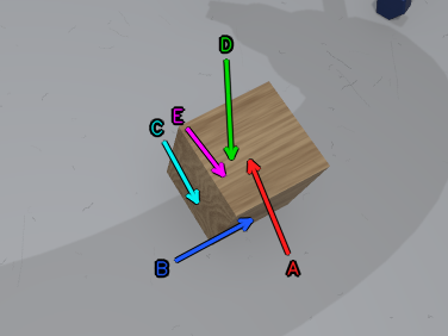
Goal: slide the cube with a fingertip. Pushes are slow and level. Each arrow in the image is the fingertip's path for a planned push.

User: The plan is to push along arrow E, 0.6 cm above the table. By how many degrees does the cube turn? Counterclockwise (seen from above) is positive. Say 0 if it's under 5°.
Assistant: 0

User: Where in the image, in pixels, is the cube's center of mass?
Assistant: [238, 169]

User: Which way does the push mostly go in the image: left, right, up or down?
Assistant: down
